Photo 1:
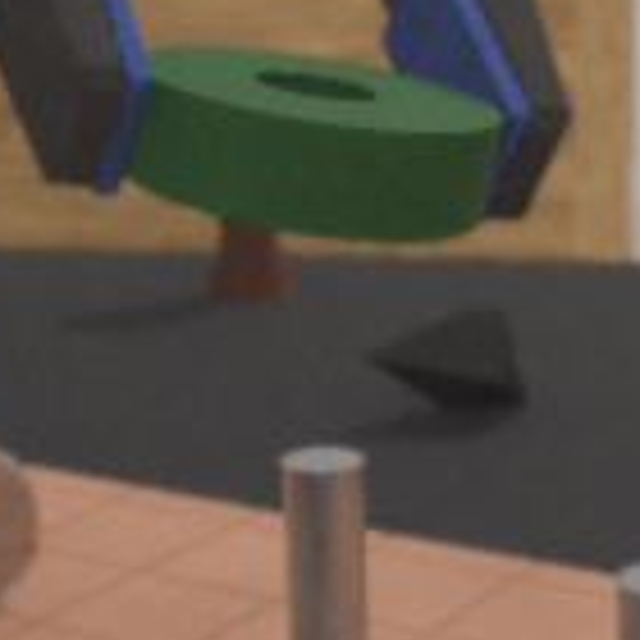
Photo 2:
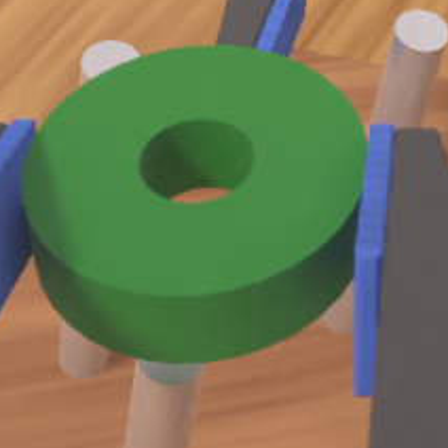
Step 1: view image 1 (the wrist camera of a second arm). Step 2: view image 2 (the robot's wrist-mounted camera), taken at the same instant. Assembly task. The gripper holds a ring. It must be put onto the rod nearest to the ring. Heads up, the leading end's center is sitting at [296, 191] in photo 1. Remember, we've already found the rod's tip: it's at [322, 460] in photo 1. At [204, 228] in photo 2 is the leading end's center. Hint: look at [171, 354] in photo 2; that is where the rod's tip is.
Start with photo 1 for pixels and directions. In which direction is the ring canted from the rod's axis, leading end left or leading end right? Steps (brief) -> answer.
Leading end at [296, 191]
10 mm back along its center line: [321, 56]
If it were straight, that would be at [291, 53]
The difference has a component of 29.5 px right
At about 14.13 px/mm, that's 29.5 / 14.13 = 2.1 mm
Its rear end leans asin(2.1 / 10) = 12° that way, so its leading end points left
=> Left
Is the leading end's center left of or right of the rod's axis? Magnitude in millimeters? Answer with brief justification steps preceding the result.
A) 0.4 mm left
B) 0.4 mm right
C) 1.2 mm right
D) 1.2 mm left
Leading end at [296, 191], rod at [322, 460]
Gap along the axis ≈ 20.4 mm
Pushed straight on, it lands at [306, 459]
Its miss has a component of 15.6 px left
Scale that way ≈ 13.43 px/mm
Offset = 15.6 / 13.43 = 1.2 mm
=> D
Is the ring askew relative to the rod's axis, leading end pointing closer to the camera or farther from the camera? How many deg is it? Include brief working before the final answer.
If it were straight, the ring would be seen about 80° from end-on
It's seen about 77° from end-on
Its rear end leans 80 - 77 = 3° closer to the camera, so its leading end points farther from the camera
=> Farther, 3°
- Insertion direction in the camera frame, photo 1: [0.07, 0.96, 0.26]
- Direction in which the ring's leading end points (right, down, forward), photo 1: [-0.13, 0.94, 0.32]
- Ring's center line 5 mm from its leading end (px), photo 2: [199, 185]
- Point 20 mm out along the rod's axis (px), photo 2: [193, 222]
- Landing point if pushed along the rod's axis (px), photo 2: [181, 363]
